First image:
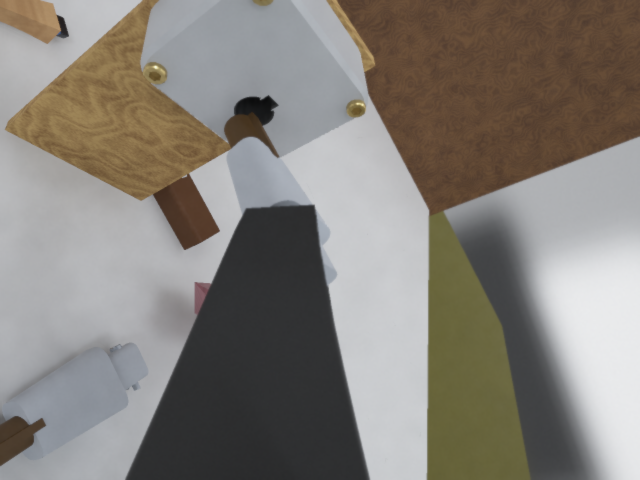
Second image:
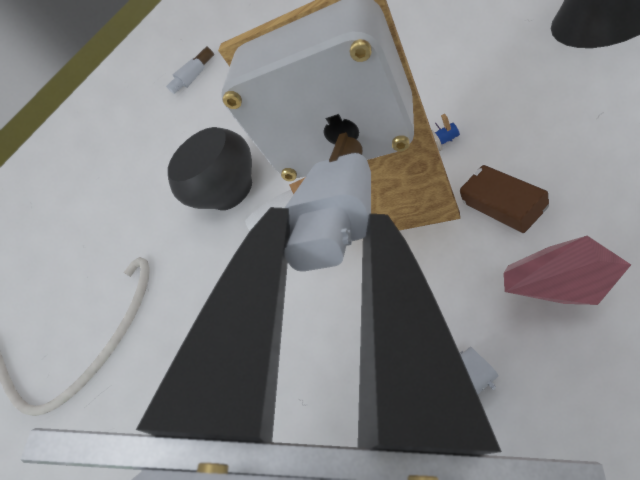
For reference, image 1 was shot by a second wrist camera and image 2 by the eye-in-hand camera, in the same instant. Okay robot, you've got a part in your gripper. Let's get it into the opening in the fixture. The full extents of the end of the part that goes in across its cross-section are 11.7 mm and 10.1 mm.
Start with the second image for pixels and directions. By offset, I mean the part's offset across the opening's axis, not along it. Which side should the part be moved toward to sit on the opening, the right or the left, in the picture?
left
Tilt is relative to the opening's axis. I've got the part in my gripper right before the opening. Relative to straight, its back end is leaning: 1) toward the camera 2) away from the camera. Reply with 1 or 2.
1
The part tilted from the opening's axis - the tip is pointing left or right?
right
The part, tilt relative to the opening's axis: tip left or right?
right
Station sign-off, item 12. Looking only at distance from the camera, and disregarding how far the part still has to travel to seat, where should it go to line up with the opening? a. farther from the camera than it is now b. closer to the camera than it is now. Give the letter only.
b
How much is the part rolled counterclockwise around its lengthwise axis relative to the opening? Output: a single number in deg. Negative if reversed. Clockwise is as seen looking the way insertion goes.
-2
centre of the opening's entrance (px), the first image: [254, 112]
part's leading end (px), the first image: [239, 127]
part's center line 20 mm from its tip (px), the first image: [258, 165]
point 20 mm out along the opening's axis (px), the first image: [254, 161]
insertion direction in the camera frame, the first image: [-0.08, -0.86, 0.50]
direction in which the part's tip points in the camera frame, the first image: [-0.39, -0.71, 0.59]
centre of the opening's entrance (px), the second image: [341, 132]
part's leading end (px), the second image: [348, 149]
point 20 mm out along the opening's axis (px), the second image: [337, 174]
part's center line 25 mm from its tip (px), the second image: [337, 182]
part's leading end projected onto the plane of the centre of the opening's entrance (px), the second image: [349, 145]
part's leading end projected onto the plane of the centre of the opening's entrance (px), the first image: [239, 122]
